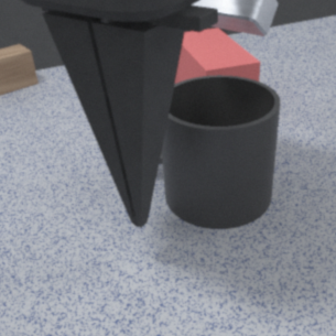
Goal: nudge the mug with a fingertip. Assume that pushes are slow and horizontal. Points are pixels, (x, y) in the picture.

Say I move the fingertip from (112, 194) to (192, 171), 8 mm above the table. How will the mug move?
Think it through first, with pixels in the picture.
In the picture, it goes mostly right.
The center of mass is at (210, 155). Projected to the push's height, it's at (210, 183).
The push's line passes above the center of mass.
Pushing right, above the center of mass, turns it clockwise.
Answer: It slides, and turns clockwise by about 25° (seen from above).
